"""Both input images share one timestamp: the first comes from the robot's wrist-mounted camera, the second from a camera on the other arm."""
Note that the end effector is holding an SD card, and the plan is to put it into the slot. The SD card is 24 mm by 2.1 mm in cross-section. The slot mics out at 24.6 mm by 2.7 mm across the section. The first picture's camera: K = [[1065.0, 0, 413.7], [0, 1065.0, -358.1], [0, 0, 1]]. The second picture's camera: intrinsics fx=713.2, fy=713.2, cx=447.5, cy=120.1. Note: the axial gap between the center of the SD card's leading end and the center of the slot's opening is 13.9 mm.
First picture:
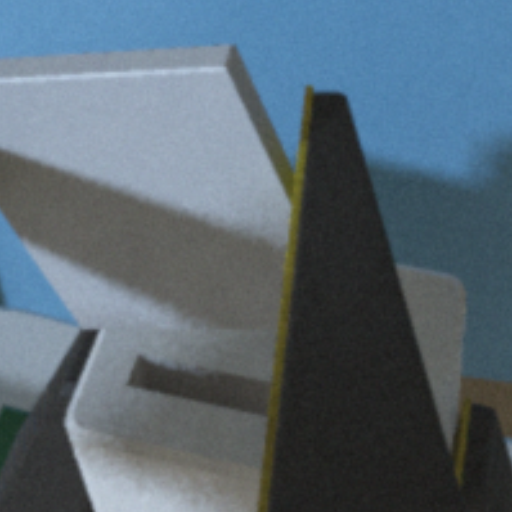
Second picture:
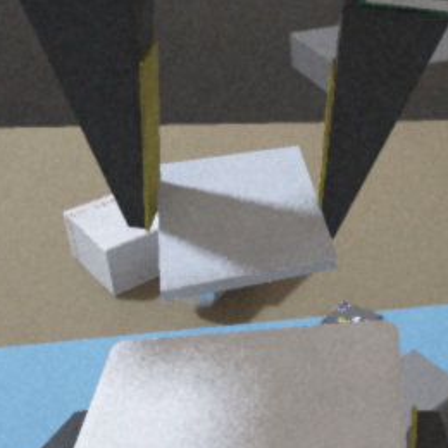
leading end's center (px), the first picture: (216, 317)
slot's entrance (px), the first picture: (260, 397)
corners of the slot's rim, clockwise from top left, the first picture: (137, 353), (396, 409), (390, 444), (126, 385)
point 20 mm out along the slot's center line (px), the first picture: (244, 278)
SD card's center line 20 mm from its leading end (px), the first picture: (131, 170)
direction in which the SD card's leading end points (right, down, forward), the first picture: [0.23, 0.85, 0.47]
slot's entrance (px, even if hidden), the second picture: (262, 359)
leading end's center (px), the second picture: (253, 279)
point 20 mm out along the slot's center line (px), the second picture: (277, 252)
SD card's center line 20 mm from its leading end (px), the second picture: (237, 198)
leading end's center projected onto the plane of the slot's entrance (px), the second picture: (239, 358)
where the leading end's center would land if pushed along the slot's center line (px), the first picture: (229, 397)

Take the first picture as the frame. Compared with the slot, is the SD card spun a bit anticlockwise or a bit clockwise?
anticlockwise

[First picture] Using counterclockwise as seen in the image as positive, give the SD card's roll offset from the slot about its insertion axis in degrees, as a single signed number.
4

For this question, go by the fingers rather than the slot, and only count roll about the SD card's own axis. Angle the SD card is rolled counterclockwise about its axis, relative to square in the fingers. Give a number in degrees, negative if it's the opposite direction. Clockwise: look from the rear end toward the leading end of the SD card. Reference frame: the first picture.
-7

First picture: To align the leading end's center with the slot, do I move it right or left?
right

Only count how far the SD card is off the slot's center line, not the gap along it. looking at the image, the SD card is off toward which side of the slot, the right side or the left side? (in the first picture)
the left side

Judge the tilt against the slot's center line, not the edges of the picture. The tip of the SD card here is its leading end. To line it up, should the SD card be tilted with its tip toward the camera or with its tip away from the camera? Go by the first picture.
Tilt it 6° with its tip away from the camera.

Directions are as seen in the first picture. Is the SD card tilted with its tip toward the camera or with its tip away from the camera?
It's tilted 6° with its tip toward the camera.

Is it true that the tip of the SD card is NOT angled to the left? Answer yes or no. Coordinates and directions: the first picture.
yes

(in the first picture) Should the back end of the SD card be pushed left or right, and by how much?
Right, 13°

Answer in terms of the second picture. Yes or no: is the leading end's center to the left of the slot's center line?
yes
